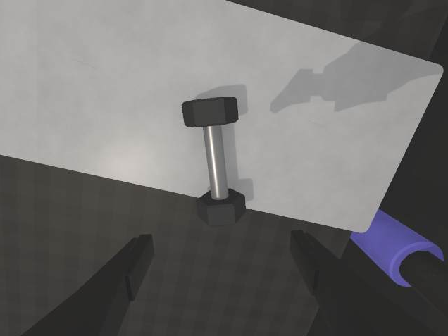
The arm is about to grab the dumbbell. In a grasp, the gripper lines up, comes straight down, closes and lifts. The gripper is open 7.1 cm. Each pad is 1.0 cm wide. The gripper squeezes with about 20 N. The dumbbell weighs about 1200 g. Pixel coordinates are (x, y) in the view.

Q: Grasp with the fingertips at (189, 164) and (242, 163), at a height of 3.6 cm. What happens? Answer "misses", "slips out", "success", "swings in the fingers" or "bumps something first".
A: slips out
